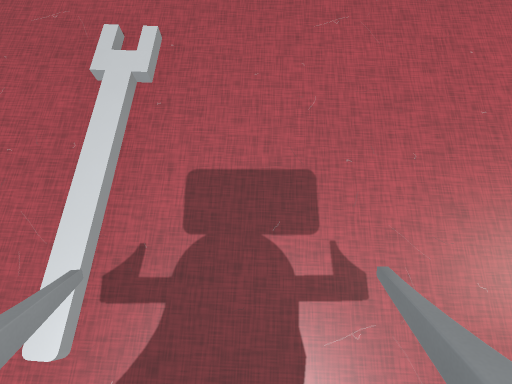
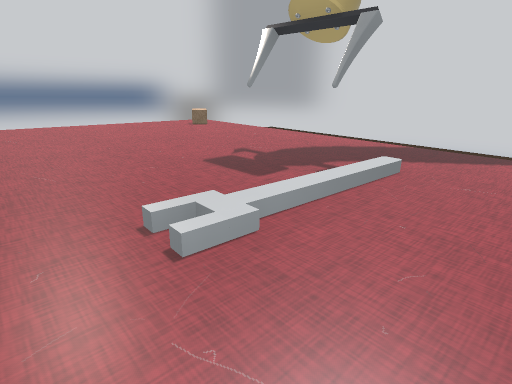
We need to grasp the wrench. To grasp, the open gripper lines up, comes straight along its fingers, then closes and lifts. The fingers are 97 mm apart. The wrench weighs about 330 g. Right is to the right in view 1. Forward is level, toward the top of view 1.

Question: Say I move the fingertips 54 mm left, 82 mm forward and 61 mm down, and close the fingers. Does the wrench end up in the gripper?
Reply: Yes.
